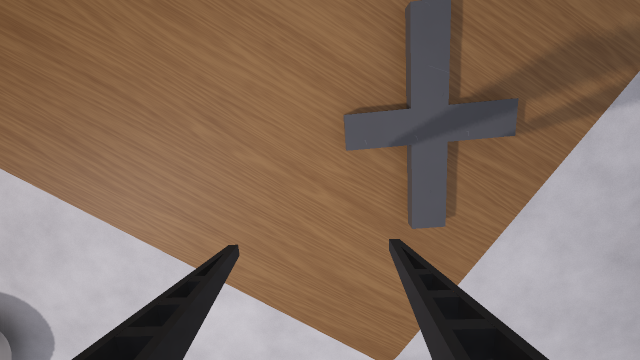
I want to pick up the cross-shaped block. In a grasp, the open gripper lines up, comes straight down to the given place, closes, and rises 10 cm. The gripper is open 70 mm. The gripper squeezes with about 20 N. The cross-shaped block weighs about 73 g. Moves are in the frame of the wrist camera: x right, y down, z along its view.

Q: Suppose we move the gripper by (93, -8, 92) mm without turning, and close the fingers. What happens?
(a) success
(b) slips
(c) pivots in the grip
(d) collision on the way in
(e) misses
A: a

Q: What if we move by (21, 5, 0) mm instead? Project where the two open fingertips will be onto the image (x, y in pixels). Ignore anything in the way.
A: (283, 260) and (434, 255)

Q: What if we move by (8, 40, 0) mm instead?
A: (255, 334) and (405, 331)

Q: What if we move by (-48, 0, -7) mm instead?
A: (125, 254) and (282, 248)
